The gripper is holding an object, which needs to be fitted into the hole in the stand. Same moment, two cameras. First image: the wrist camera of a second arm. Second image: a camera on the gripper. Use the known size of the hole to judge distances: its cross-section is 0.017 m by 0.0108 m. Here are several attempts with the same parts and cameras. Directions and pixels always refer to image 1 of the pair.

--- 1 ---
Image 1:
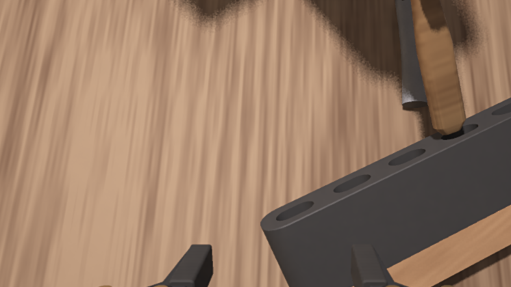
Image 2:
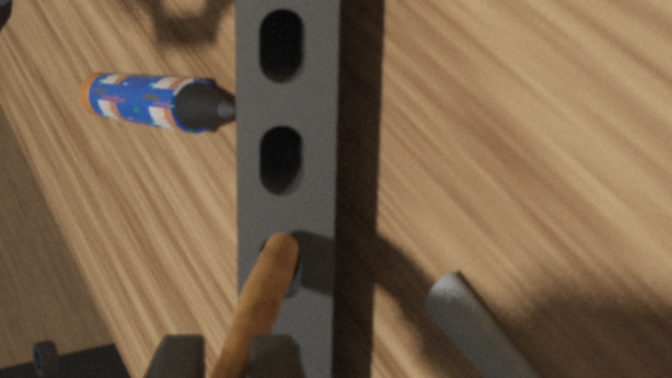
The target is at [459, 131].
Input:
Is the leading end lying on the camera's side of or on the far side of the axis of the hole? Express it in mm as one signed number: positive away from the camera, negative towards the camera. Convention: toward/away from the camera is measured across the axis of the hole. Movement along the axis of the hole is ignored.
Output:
-2
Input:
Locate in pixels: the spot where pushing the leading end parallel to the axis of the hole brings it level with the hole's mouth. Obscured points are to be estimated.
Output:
[452, 135]

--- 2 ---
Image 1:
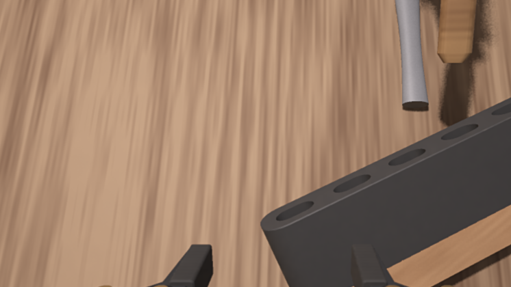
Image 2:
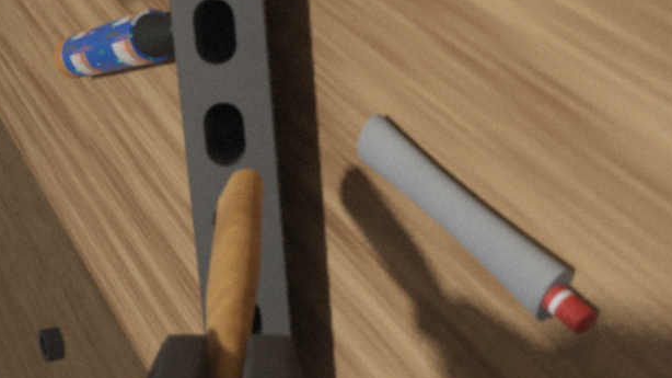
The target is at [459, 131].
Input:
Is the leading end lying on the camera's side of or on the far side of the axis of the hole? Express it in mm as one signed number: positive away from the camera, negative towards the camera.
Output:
8
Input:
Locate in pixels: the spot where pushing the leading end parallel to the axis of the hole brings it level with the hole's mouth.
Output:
[470, 122]

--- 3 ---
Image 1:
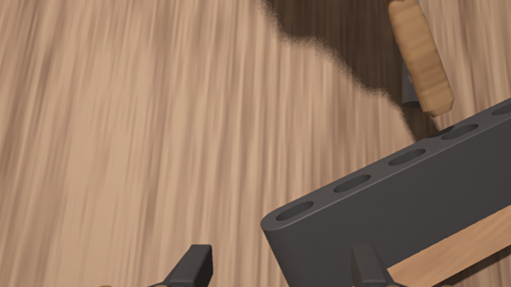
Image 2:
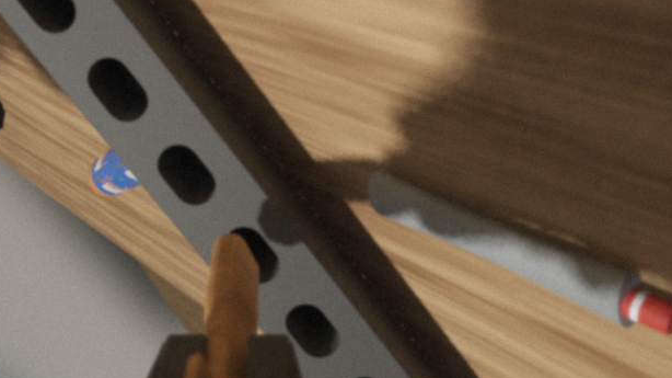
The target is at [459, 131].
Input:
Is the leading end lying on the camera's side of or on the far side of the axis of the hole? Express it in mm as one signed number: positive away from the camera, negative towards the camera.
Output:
-3
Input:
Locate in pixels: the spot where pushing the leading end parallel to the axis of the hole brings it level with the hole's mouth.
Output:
[448, 136]
